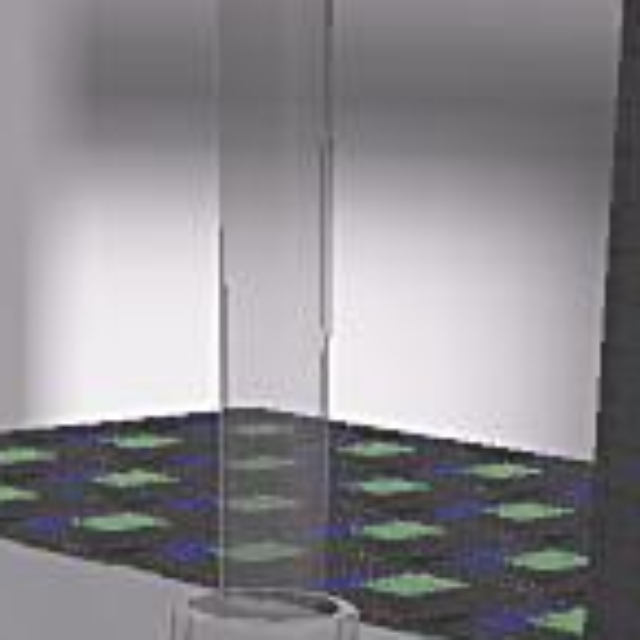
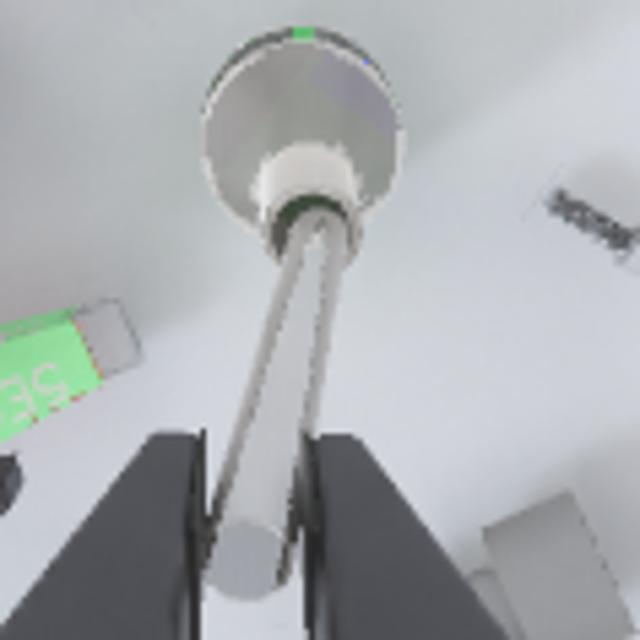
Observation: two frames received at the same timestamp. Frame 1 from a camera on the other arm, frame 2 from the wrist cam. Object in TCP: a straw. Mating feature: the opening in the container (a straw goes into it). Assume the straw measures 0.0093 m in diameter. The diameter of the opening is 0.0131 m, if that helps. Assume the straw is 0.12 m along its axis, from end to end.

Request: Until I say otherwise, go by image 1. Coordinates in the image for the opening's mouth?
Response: (264, 605)

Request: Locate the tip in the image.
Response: (272, 596)

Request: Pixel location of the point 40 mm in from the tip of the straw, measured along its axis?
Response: (275, 120)

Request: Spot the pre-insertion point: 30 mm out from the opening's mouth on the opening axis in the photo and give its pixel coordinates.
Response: (275, 249)

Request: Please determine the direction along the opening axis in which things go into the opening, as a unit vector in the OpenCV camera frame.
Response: [-0.03, 0.96, 0.27]

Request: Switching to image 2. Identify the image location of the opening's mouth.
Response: (311, 233)

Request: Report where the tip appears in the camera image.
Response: (319, 236)

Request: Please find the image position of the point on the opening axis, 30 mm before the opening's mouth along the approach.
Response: (317, 287)

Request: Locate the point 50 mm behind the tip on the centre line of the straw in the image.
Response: (297, 333)

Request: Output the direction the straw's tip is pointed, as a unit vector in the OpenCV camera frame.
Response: [0.09, -0.35, 0.93]

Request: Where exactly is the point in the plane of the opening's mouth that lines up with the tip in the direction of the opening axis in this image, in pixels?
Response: (319, 235)

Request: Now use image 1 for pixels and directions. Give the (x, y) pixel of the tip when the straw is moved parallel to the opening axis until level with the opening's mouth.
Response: (272, 603)

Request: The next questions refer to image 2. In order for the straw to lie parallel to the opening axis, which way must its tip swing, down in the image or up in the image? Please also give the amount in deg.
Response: 0.0 degrees

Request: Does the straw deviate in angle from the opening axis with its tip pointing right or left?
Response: Right

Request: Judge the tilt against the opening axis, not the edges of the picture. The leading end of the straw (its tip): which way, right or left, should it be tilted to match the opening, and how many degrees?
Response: Left, 5.2°
